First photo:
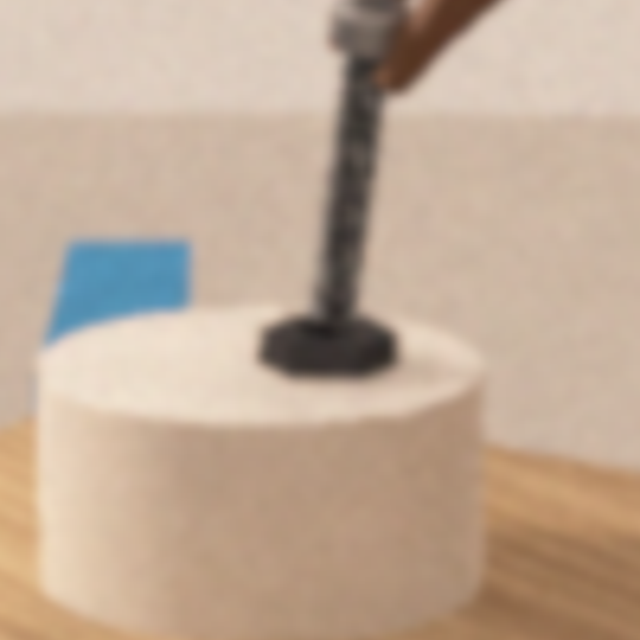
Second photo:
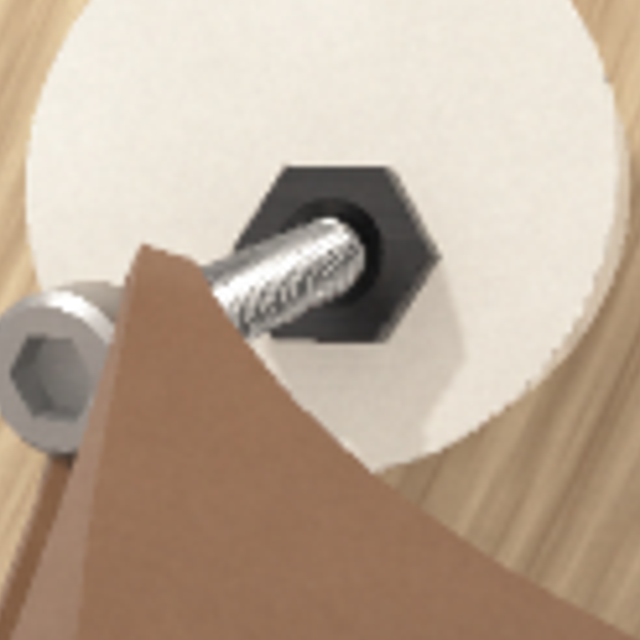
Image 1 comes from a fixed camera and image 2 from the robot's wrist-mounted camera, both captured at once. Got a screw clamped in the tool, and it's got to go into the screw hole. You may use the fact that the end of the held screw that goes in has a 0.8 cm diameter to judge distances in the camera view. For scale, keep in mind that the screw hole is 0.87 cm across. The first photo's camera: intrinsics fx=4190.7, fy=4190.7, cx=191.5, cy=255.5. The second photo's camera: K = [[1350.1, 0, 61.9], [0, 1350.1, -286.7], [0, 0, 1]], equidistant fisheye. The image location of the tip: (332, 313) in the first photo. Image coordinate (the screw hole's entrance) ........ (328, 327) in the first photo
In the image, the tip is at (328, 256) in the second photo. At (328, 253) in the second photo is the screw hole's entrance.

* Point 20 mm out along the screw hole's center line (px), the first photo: (329, 201)
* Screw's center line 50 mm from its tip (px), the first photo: (372, 14)
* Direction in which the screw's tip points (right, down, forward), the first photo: [-0.10, 0.89, 0.43]
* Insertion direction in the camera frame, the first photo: [0.00, 0.97, 0.23]
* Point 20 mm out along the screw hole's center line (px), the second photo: (273, 247)
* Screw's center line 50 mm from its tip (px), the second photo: (65, 373)
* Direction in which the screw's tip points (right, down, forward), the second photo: [0.54, 0.18, 0.82]
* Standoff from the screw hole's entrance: 2.1 mm
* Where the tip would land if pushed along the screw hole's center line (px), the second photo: (333, 256)
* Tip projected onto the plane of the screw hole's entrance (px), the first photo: (332, 327)
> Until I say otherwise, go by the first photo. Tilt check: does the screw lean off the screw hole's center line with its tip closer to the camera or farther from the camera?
Farther
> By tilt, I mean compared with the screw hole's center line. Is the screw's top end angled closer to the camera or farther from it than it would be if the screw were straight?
It's angled closer to the camera.
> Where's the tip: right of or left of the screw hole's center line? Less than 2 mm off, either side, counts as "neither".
neither
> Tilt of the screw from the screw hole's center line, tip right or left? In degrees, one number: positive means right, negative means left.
-6
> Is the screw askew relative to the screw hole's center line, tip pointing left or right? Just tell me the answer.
Left
